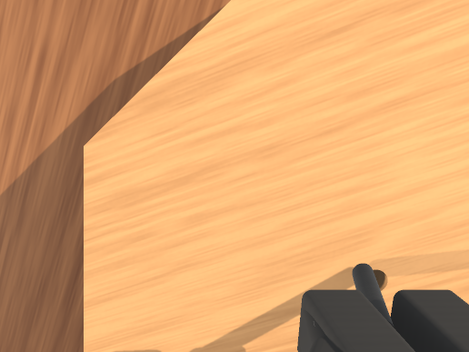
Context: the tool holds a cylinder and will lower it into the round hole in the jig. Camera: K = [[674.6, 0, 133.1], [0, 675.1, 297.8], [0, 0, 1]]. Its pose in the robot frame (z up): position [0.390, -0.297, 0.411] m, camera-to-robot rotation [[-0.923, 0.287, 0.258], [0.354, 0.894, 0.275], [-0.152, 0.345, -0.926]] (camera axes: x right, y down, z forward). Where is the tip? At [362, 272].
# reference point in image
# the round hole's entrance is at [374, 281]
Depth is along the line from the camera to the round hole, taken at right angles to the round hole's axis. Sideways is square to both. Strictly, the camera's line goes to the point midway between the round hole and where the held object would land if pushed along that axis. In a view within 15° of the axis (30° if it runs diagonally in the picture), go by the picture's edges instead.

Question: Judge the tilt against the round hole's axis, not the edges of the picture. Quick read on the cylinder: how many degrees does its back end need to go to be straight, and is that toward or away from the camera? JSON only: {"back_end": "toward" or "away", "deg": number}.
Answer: {"back_end": "away", "deg": 4}

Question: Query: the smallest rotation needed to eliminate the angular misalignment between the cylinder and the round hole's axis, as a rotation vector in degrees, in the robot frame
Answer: [-3, -3, 0]

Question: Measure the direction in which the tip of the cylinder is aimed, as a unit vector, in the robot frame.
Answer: [-0.06, 0.05, -1.00]

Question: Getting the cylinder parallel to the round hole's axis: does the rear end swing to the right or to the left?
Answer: Right

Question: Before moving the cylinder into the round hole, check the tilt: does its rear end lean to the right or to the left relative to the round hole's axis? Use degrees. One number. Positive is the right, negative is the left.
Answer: -3

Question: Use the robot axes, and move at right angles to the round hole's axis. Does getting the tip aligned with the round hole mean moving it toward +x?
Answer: No

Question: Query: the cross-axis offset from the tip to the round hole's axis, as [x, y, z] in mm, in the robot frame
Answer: [-2.0, 3.2, 0.0]

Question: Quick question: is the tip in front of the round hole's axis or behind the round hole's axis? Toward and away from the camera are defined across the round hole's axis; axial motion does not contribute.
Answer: In front

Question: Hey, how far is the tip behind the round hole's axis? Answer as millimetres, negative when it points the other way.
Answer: -3.5

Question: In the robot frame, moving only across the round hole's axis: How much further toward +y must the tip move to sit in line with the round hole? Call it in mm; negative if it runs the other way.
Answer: 3.2

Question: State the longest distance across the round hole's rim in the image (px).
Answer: 26 px

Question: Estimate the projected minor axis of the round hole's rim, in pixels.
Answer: 23 px

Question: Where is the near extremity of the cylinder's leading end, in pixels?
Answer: [359, 265]

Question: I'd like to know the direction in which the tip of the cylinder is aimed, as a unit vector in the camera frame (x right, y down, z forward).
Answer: [0.22, -0.32, 0.92]

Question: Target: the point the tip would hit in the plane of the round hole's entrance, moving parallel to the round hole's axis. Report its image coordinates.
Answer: [361, 270]

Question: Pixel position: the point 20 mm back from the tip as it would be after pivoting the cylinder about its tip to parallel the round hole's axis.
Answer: [380, 306]
